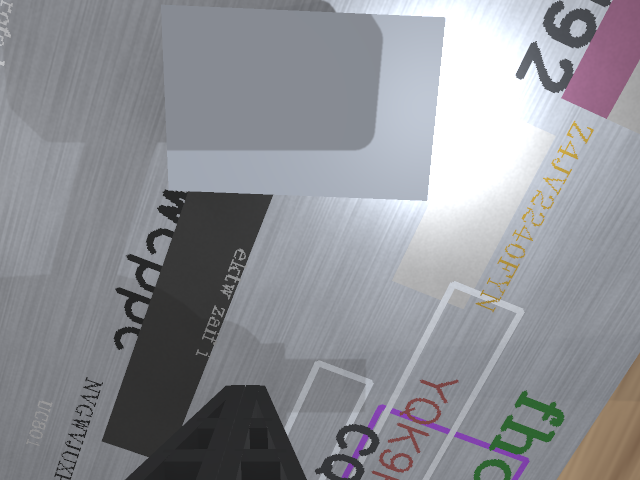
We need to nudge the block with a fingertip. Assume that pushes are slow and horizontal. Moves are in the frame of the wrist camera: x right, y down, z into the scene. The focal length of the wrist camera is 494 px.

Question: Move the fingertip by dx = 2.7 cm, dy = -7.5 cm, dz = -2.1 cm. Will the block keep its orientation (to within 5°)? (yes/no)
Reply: no
